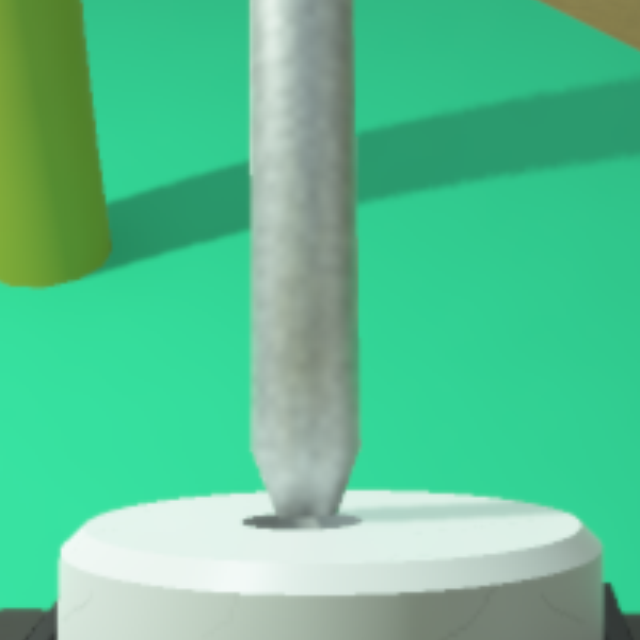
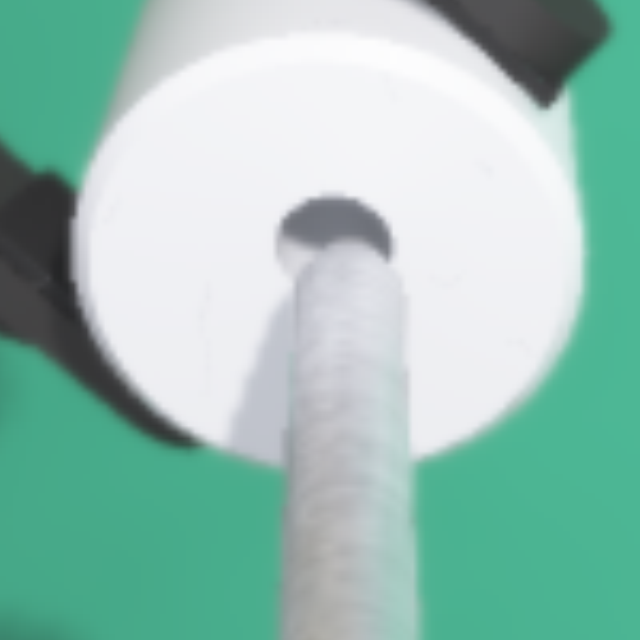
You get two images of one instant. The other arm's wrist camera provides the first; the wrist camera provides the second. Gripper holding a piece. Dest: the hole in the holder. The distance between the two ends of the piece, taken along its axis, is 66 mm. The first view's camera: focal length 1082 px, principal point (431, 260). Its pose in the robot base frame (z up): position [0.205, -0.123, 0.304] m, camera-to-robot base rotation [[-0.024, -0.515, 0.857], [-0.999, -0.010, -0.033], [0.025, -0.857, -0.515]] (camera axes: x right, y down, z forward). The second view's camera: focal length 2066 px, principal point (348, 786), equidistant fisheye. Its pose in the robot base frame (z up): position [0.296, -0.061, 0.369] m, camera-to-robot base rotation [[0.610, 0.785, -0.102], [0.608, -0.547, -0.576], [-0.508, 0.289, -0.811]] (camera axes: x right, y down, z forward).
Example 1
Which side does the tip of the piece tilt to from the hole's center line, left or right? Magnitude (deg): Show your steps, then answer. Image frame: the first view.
Tip at (307, 514)
30 mm back along its center line: (302, 65)
If it were straight, that would be at (314, 61)
The difference has a component of 12.0 px left
At about 14.9 px/mm, that's 12.0 / 14.9 = 0.8 mm
Its tail end leans asin(0.8 / 30) = 2° that way, so its tip points right
Final answer: right, 2°
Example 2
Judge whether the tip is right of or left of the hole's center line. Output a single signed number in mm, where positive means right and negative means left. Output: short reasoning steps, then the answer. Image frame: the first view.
Tip at (307, 514), hole at (302, 520)
Gap along the axis ≈ 0.2 mm
Pushed straight in, it lands at (307, 517)
Its miss has a component of 4.8 px right
Scale that way ≈ 15.77 px/mm
Offset = 4.8 / 15.77 = 0.3 mm
Final answer: 0.3
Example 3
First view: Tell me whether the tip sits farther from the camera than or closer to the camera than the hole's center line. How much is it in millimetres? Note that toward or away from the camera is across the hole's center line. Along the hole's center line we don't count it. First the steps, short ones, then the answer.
The first view: tip at (307, 514), hole at (302, 520)
The second view: tip at (348, 262), hole at (334, 247)
Let g be the gap along the axis, d the offset away from the first view's camera, and s the offset to the right in the first view
s ≈ 0.3 mm
In the first view it looks 0.4 mm out along the axis: 0.99 g + 0.14 d = 0.4
In the second view it looks 1.0 mm across the axis (right is positive): 0.89 d - 0.46 s = 1.0
Solving: g = 0.2 mm, d = 1.3 mm
Final answer: farther, 1.3 mm
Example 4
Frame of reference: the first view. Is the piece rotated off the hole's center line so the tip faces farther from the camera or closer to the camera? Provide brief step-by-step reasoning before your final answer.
If it were straight, the piece would be seen about 82° from end-on
It's seen about 84° from end-on
Its tail end leans 84 - 82 = 2° farther from the camera, so its tip points closer to the camera
Final answer: closer
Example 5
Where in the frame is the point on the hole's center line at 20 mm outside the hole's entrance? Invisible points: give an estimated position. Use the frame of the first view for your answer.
(307, 209)
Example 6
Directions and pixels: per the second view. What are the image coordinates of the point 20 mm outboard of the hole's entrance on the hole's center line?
(315, 420)
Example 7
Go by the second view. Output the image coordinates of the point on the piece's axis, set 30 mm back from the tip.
(348, 544)
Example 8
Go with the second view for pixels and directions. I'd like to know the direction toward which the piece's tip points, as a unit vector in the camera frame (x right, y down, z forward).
[0.00, -0.70, 0.72]
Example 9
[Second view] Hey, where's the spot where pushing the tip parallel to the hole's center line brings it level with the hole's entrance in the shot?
(348, 260)
